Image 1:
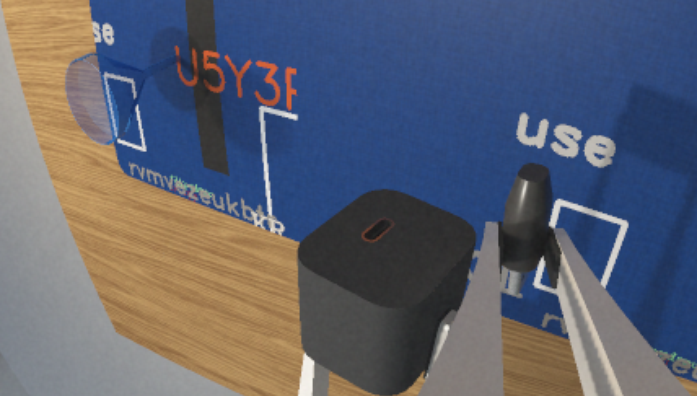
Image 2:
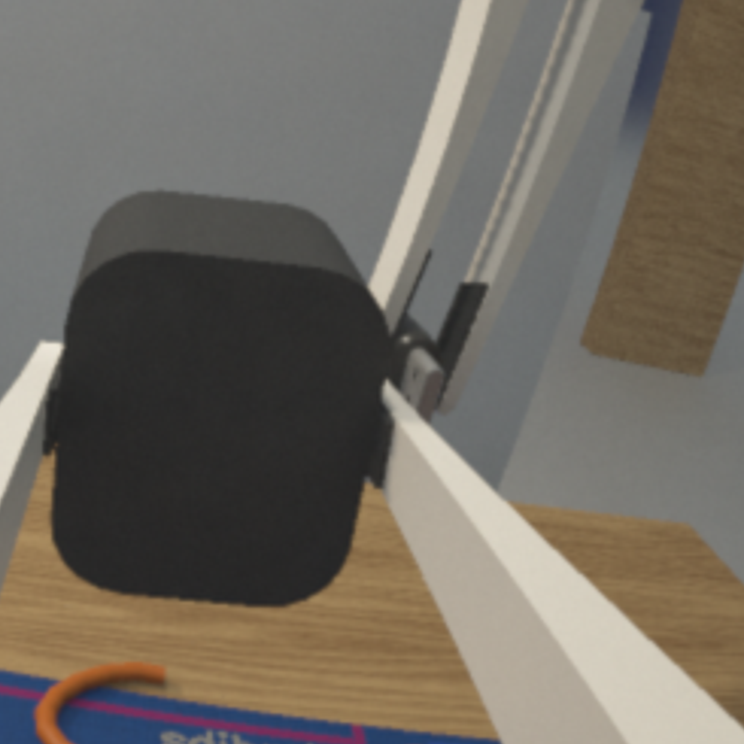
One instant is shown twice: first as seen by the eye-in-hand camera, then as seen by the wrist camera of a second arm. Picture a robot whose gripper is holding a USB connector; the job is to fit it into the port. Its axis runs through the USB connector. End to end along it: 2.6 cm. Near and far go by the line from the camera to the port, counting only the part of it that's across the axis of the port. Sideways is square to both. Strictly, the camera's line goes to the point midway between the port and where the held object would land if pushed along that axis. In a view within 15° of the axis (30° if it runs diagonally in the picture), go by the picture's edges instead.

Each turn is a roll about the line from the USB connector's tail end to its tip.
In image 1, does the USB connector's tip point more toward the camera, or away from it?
away
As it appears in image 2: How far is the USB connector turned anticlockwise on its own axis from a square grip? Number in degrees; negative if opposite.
18
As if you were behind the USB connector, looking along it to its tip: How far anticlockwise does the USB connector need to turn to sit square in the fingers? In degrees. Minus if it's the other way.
18
